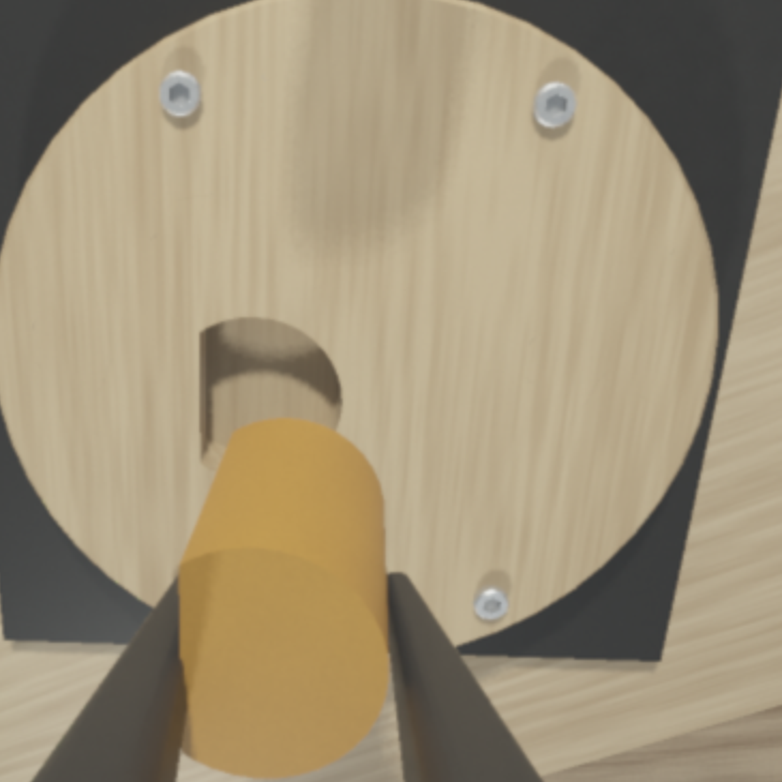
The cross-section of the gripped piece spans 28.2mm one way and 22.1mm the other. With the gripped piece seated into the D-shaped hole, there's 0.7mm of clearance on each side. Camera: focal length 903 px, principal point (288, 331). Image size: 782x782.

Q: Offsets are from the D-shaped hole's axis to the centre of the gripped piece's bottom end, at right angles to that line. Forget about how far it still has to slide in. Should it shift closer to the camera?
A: Yes
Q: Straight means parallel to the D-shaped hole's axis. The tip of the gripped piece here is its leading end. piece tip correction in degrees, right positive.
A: -5
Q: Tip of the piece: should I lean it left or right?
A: Left.
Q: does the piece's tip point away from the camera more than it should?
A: yes
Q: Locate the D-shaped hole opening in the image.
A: (252, 401)
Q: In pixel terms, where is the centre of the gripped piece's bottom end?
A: (287, 508)
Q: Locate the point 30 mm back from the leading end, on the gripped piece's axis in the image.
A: (263, 628)
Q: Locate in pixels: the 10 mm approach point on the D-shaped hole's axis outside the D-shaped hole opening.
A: (249, 428)
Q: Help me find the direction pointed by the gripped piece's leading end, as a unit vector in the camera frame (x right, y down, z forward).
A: [0.09, -0.26, 0.96]
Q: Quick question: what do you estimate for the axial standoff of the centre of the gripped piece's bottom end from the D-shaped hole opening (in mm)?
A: 22 mm
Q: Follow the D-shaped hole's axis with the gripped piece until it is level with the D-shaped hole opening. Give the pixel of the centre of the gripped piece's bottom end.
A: (289, 439)
